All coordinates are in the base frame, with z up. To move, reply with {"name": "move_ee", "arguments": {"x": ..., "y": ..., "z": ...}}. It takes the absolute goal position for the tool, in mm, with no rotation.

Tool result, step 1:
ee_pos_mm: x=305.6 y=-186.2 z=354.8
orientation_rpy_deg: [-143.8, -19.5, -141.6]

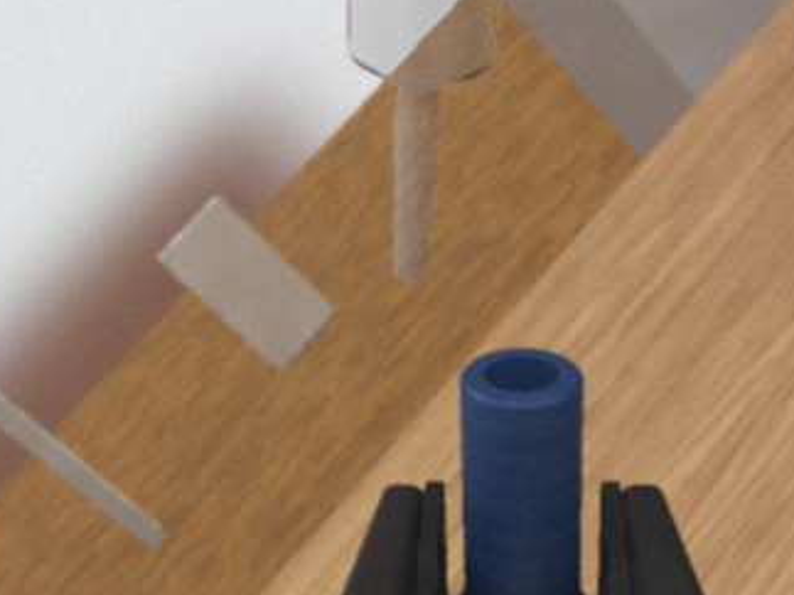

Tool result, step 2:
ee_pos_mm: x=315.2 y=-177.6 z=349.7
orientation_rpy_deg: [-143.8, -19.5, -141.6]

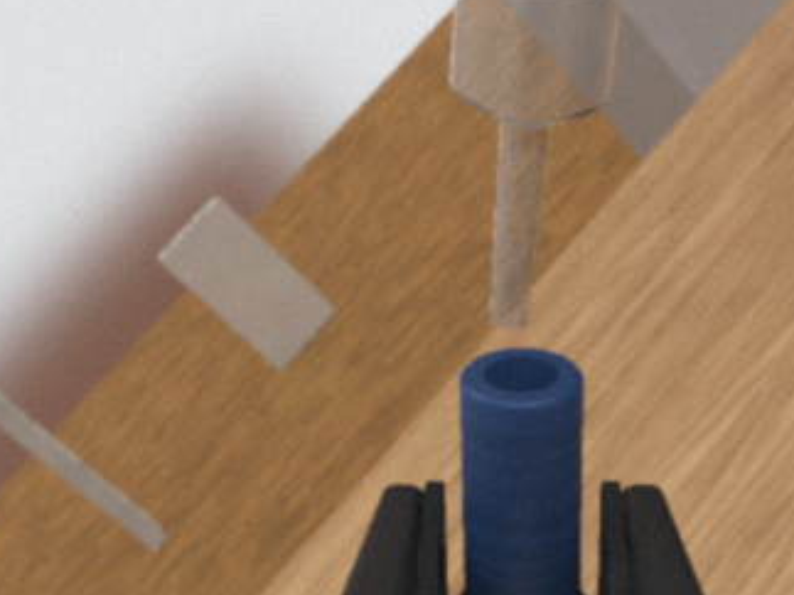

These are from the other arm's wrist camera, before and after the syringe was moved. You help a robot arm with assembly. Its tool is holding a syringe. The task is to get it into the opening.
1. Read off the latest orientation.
[-143.8, -19.5, -141.6]
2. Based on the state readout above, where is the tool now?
x=315.2 y=-177.6 z=349.7
